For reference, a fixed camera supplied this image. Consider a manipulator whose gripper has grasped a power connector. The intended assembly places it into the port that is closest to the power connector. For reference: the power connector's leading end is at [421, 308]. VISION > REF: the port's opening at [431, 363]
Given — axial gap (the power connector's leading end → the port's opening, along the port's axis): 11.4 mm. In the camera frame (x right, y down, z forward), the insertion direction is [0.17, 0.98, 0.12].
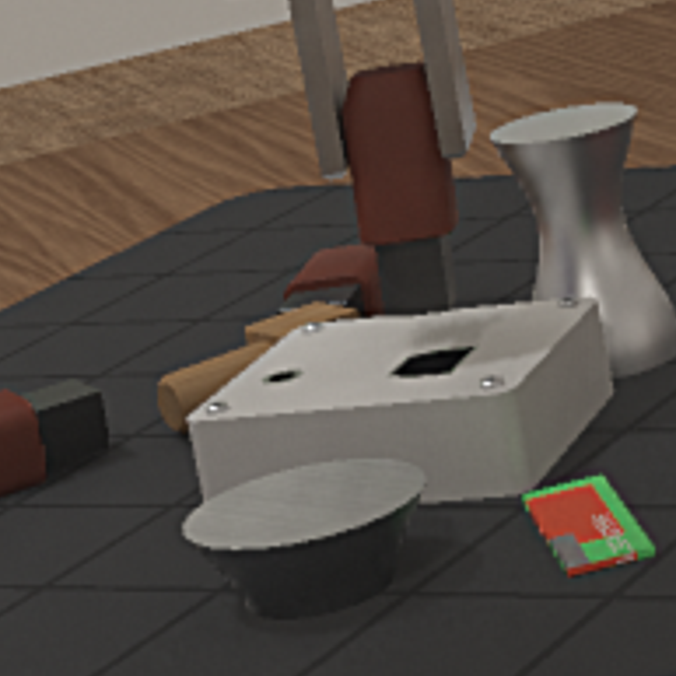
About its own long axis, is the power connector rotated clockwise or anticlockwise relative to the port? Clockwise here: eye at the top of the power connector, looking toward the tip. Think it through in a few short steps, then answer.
Across its tip, its midline runs from [388, 312] to [453, 303]
Matched to the port, that would run from [390, 310] to [452, 305]
So it's rolled about 15° anticlockwise
Final answer: Anticlockwise
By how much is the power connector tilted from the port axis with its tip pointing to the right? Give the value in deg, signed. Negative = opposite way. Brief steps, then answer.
Tip at [421, 308]
30 mm back along its center line: [400, 159]
If it were straight, that would be at [393, 162]
The difference has a component of 6.6 px to the right
At about 5.08 px/mm, that's 6.6 / 5.08 = 1.3 mm
Its top leans asin(1.3 / 30) = 2° that way, so its tip points to the left
Final answer: -2
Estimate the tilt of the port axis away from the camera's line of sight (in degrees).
75°
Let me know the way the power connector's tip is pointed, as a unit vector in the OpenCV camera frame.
[0.14, 0.99, 0.04]
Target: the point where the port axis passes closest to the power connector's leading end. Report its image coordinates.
[421, 307]
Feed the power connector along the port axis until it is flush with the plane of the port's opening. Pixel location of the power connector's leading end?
[431, 363]
